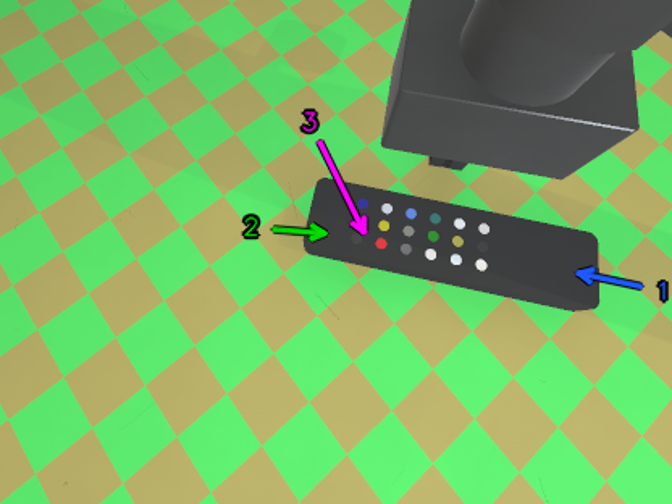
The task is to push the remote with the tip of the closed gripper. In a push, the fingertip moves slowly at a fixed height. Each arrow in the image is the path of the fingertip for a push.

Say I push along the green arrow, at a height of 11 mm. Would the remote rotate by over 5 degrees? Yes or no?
No

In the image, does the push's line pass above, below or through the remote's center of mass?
Through it

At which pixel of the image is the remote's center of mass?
(447, 243)

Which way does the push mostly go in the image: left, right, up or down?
right

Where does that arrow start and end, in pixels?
From (274, 229) to (324, 233)
